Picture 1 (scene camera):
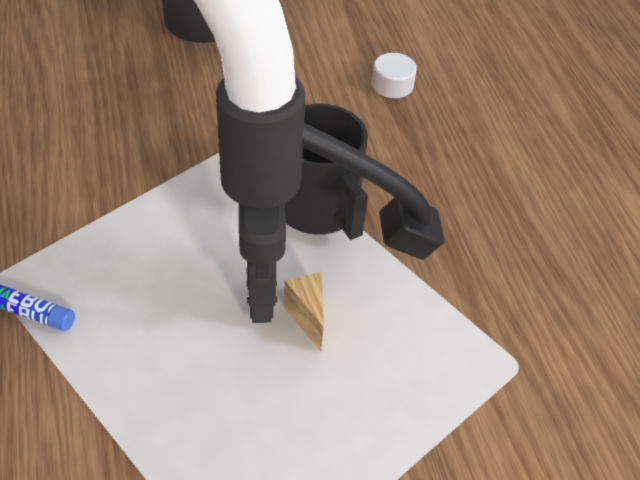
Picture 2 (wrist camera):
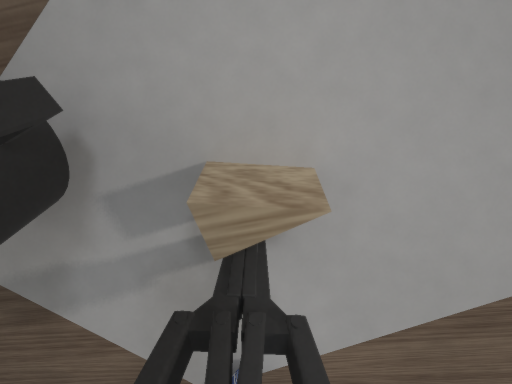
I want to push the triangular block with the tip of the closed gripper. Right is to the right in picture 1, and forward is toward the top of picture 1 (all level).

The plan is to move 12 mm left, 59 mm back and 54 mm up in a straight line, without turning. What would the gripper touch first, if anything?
Nothing
